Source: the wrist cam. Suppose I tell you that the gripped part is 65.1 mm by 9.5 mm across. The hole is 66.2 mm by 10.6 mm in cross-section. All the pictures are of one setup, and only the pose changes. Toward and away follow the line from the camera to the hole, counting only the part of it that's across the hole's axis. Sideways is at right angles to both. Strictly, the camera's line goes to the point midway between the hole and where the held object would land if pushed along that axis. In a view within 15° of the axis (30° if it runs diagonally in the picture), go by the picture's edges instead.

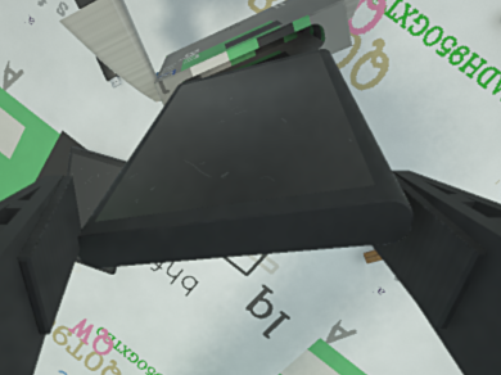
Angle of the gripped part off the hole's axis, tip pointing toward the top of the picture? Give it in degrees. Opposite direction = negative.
3.0
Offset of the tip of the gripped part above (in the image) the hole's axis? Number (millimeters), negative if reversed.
-2.6
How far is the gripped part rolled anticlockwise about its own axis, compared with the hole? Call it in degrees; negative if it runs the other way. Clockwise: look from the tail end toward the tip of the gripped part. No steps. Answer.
-7.6
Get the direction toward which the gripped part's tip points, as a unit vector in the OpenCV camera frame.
[0.20, -0.59, 0.78]
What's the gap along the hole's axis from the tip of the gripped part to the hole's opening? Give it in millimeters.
Can't tell exactly from nearly end-on: probably 0 to 20 mm. A look from the side would help.

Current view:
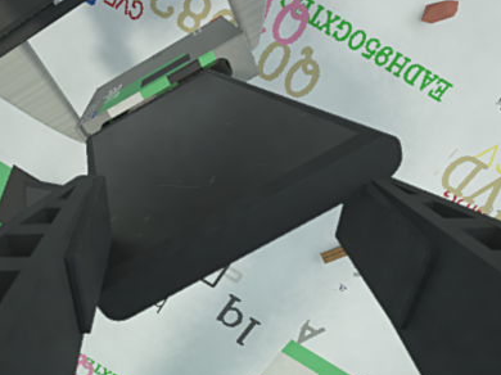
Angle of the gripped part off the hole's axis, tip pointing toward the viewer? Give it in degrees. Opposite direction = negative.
-6.2
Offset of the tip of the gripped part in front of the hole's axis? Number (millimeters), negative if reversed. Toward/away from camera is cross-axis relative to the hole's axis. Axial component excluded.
-2.9
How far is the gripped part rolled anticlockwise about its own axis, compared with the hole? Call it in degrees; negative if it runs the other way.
-2.7
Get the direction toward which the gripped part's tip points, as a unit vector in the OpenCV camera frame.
[-0.22, -0.46, 0.86]
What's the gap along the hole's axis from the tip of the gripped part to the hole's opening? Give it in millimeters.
7.1 mm

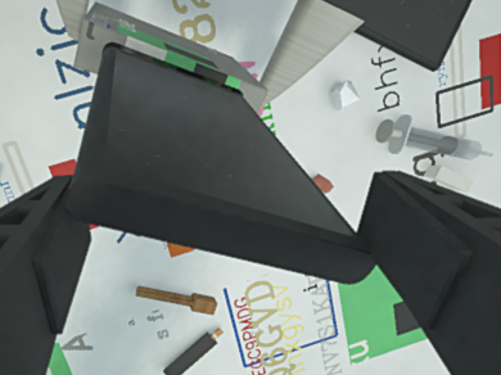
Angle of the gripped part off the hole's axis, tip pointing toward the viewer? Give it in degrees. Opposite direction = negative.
0.1
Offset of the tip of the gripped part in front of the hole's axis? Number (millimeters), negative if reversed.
-0.1
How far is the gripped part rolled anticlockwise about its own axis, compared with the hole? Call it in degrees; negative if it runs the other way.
0.0
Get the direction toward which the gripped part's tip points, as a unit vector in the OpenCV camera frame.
[-0.10, -0.58, 0.81]
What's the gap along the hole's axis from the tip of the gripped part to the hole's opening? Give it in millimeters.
6.1 mm

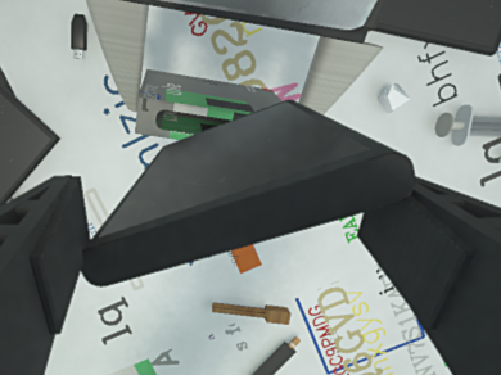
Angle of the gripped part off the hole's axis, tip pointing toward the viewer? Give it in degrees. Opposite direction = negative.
-11.8
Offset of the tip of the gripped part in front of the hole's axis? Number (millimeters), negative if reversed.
5.5
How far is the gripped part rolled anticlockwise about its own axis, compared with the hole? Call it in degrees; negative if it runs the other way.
30.8
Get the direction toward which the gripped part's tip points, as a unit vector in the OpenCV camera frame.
[0.12, -0.39, 0.91]
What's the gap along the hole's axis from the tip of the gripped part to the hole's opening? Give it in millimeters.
26.2 mm

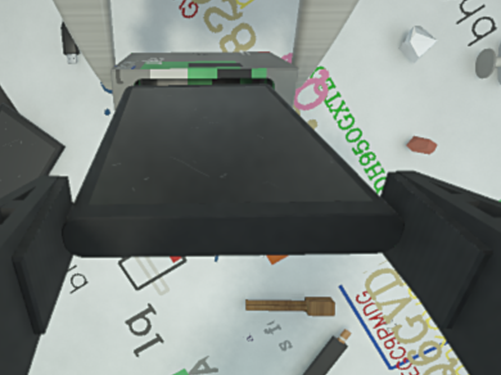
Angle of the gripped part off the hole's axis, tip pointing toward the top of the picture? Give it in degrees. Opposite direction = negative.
2.2
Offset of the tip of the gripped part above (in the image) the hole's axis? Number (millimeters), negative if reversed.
0.0
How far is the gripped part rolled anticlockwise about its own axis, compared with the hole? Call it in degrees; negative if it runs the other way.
0.0
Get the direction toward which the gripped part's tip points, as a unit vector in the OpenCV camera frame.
[-0.01, -0.53, 0.85]
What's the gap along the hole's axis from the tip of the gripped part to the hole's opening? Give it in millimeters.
Can't tell exactly from nearly end-on: probably 0 to 20 mm. A look from the side would help.

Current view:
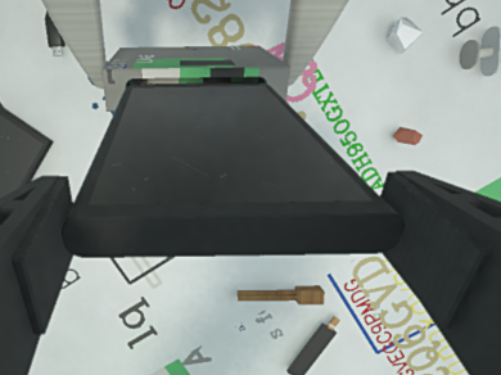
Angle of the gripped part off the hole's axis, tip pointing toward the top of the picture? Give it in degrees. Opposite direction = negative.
0.0
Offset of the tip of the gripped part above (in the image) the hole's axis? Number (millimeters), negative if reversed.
0.0
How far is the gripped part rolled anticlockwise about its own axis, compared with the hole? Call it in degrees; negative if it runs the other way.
0.0
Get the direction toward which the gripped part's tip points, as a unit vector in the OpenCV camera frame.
[-0.01, -0.53, 0.85]
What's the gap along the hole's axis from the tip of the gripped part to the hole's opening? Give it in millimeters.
Can't tell exactly from nearly end-on: probably 0 to 19 mm. A look from the side would help.

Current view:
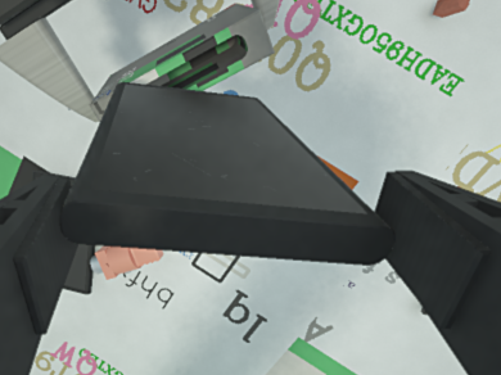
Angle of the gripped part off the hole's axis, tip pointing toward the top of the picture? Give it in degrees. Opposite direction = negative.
-1.2
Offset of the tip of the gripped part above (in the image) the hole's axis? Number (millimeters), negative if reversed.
-6.5
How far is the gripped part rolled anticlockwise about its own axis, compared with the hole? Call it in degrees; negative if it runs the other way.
-34.4
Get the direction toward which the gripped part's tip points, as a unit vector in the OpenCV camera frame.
[-0.04, -0.52, 0.86]
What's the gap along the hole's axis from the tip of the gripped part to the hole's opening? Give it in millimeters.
Can't tell exactly from nearly end-on: probably 0 to 18 mm. A look from the side would help.

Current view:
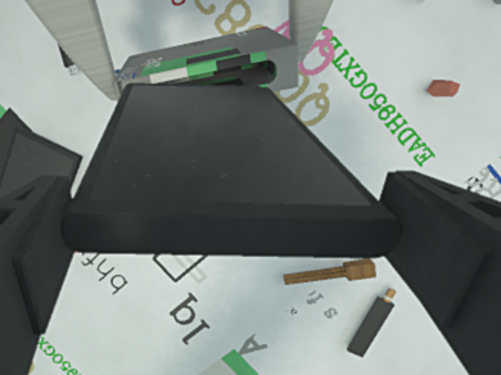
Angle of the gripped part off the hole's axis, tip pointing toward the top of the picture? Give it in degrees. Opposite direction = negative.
-1.0
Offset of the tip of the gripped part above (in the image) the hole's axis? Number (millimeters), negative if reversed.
-1.3
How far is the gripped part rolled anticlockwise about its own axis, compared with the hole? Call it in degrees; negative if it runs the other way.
-12.9
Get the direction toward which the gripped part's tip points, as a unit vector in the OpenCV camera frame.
[-0.01, -0.53, 0.85]
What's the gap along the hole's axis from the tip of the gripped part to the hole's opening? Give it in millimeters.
Can't tell exactly from nearly end-on: probably 2 to 22 mm. A look from the side would help.
